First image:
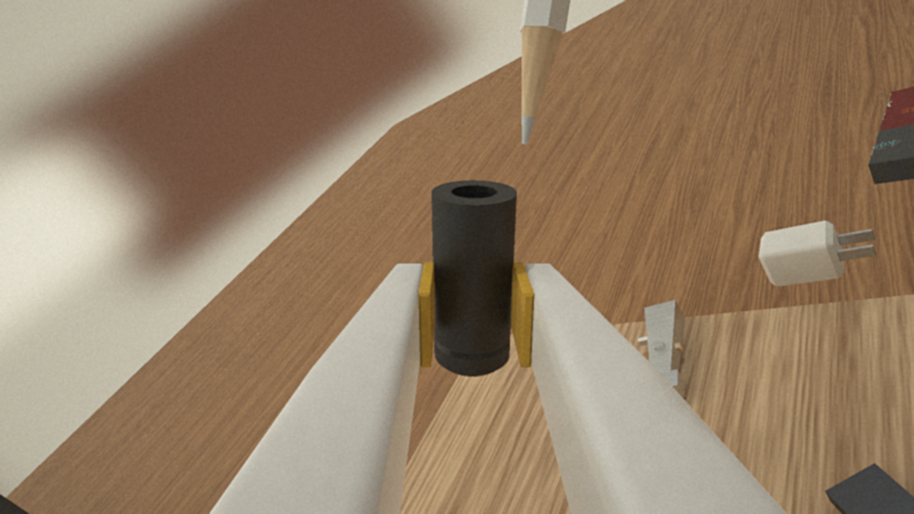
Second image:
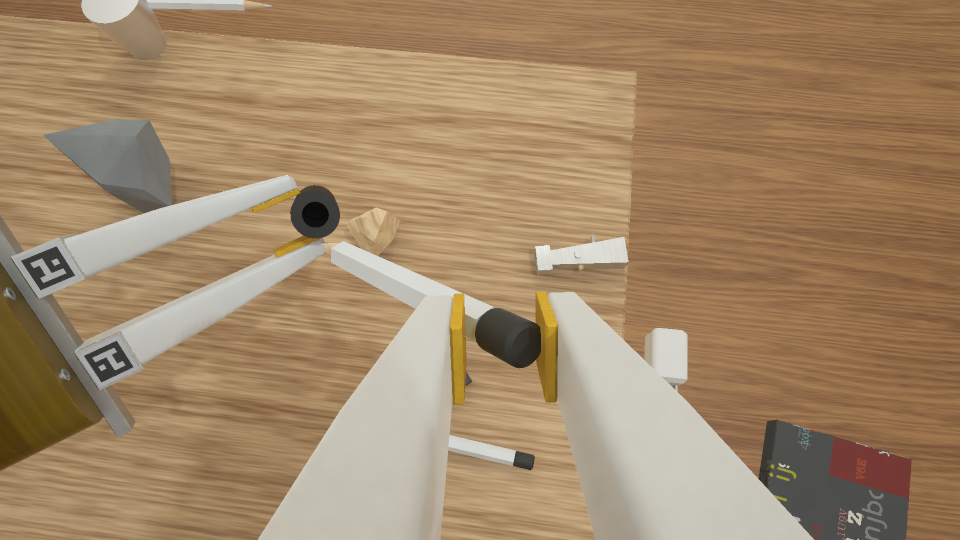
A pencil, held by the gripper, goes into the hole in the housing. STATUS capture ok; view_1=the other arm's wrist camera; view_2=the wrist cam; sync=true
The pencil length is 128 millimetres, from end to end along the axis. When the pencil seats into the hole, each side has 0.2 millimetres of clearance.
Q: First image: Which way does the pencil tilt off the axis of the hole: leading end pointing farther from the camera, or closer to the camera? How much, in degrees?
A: Closer, 16°
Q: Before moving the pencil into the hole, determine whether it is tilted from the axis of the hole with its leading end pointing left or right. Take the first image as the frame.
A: Left
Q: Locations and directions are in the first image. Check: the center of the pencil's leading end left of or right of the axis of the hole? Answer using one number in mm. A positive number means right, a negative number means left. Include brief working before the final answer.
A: Leading end at [524, 144], hole at [474, 191]
Gap along the axis ≈ 10.9 mm
Pushed straight in, it lands at [522, 194]
Its miss has a component of 48.1 px right
Scale that way ≈ 4.6 px/mm
Offset = 48.1 / 4.6 = 10.5 mm
Final answer: 10.5
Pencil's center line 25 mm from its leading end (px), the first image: [543, 19]
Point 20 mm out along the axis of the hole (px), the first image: [475, 97]
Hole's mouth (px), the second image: [315, 214]
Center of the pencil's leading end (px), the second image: [322, 244]
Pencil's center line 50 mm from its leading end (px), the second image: [373, 270]
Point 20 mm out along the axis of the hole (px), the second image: [315, 220]
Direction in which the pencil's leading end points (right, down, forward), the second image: [-0.54, -0.19, 0.82]
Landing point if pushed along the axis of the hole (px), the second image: [322, 240]
